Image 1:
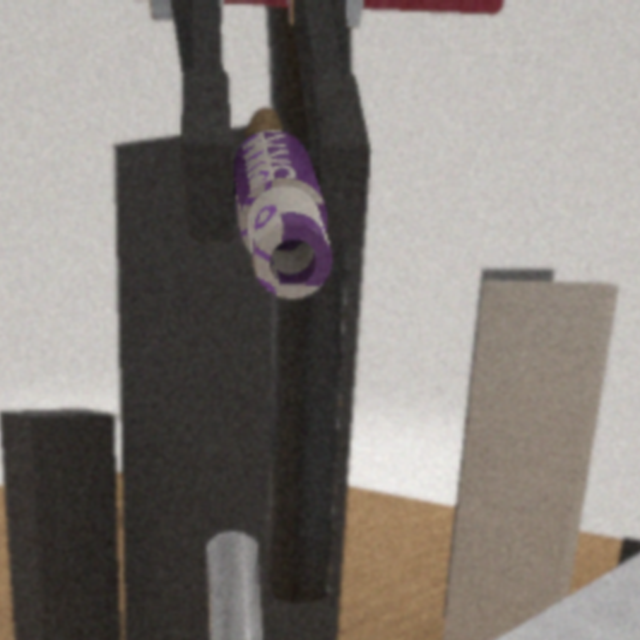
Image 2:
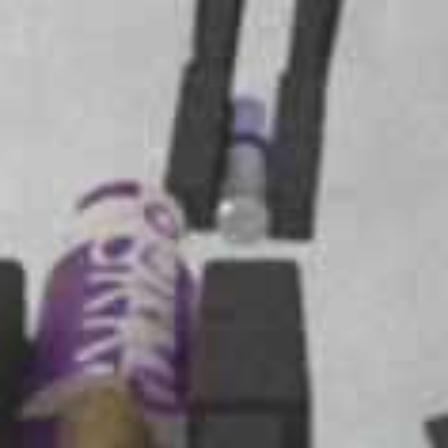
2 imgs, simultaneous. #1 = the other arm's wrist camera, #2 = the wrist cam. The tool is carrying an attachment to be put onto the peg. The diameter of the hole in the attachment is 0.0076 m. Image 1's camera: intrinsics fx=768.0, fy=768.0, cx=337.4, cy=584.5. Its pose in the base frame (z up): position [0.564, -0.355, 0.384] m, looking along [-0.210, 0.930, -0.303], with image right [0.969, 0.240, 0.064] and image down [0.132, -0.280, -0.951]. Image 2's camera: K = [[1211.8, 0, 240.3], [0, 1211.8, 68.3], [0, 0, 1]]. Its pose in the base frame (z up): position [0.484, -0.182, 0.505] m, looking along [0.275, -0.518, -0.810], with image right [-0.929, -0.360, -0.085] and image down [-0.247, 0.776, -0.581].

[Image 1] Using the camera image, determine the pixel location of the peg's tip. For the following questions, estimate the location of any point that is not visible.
x=232, y=540

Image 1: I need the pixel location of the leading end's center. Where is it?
x=293, y=262

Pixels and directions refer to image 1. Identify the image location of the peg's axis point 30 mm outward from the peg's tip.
x=224, y=368

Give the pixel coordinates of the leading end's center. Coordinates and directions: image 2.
x=127, y=231

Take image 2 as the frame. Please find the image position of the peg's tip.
x=242, y=223

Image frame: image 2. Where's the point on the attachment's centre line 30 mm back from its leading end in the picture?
x=108, y=422

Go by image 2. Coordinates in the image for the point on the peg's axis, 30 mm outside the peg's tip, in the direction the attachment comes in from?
x=240, y=274

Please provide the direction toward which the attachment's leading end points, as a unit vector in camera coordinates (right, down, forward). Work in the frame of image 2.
[-0.04, -0.39, 0.92]

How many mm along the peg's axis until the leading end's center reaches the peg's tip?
44.1 mm

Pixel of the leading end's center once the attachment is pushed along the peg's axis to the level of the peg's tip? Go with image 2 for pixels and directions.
x=159, y=168

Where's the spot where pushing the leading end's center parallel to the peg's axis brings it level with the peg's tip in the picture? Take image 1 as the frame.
x=315, y=512

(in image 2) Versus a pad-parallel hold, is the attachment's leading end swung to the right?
no

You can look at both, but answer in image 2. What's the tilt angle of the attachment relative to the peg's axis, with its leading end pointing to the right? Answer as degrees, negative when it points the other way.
-2

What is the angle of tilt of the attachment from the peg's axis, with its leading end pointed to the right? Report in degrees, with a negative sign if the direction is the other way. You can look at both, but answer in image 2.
-2

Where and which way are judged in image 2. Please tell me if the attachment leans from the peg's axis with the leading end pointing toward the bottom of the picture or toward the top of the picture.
up

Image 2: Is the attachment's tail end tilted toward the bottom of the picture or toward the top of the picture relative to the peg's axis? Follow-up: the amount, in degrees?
down, 19°

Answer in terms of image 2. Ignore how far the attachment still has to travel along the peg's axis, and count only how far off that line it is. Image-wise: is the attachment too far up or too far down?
Too far up
